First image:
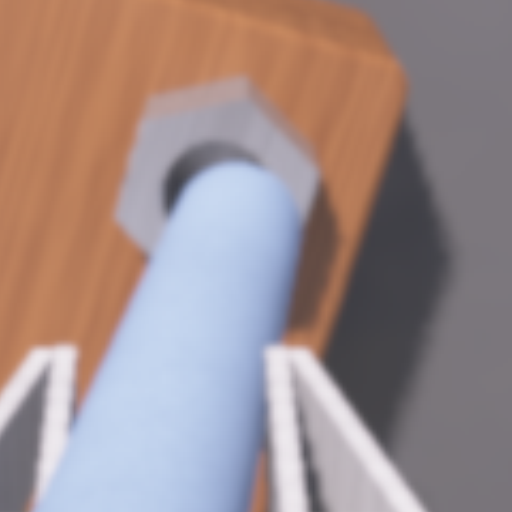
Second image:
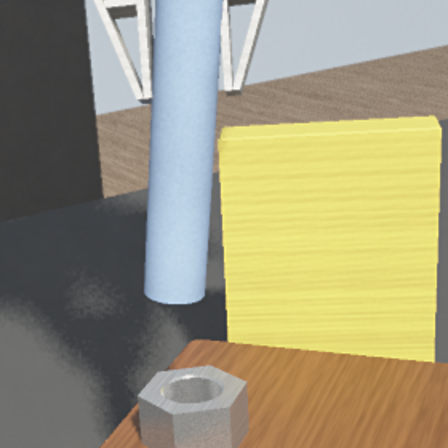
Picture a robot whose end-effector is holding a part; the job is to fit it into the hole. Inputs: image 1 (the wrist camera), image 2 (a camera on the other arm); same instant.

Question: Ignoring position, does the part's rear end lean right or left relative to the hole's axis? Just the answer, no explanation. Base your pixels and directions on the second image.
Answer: Right

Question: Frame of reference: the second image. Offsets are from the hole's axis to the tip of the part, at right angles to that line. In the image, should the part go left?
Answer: No

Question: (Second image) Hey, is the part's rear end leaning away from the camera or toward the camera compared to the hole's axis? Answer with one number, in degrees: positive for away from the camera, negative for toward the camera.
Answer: -1

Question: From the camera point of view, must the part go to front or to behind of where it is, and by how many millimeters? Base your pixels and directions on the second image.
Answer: To behind, 4.7 mm

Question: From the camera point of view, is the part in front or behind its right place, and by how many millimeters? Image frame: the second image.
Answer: In front, 4.7 mm

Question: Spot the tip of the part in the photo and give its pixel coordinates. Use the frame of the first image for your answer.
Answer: [238, 226]

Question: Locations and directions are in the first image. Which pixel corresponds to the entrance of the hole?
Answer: [216, 196]

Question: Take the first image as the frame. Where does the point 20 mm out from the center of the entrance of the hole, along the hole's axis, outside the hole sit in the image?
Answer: [217, 245]

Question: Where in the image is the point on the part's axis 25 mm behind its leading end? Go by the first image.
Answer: [212, 304]

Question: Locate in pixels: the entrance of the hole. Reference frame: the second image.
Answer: [192, 388]

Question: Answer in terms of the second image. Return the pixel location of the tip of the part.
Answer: [174, 292]

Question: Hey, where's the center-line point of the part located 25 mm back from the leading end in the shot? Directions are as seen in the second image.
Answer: [179, 189]

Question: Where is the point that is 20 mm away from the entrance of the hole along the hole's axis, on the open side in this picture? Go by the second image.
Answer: [187, 315]

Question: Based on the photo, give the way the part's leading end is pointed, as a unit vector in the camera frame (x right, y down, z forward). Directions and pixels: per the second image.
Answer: [-0.01, 0.91, 0.41]

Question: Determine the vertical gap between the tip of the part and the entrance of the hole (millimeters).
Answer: 28.0

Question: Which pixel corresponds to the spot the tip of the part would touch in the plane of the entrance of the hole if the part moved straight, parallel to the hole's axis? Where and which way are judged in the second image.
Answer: [181, 398]

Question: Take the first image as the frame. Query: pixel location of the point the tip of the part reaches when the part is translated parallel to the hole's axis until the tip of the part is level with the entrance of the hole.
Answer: [234, 159]
